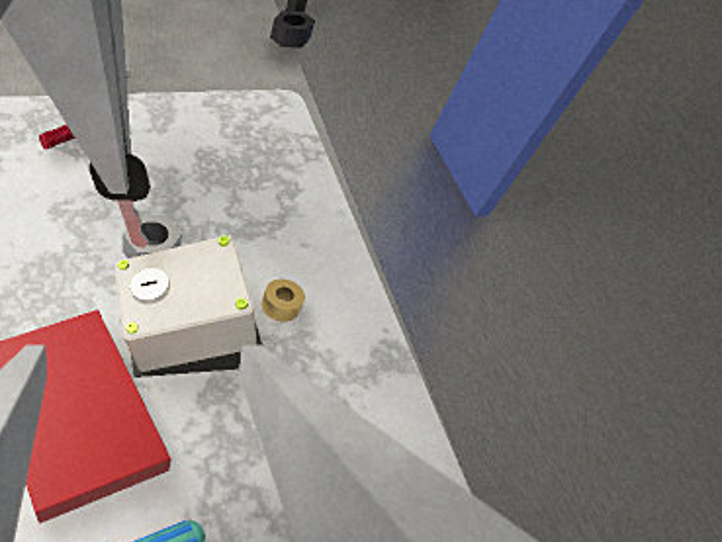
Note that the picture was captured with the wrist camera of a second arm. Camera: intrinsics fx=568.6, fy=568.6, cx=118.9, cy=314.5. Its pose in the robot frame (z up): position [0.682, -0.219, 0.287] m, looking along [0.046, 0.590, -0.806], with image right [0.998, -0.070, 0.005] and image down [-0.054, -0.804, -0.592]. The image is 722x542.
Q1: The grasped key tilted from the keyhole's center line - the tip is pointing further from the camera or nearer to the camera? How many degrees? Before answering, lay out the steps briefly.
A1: If it were straight, the grasped key would be seen about 43° from end-on
It's seen about 43° from end-on
Its tail end leans 43 - 43 = 0°
So: 0°
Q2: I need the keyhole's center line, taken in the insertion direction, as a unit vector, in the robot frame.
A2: [0.24, 0.01, -0.97]
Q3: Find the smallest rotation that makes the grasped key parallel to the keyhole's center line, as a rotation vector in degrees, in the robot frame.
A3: [0, 0, 0]
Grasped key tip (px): (141, 246)
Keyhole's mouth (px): (149, 283)
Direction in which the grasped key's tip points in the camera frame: [0.24, 0.55, 0.80]
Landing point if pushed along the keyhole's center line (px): (152, 280)
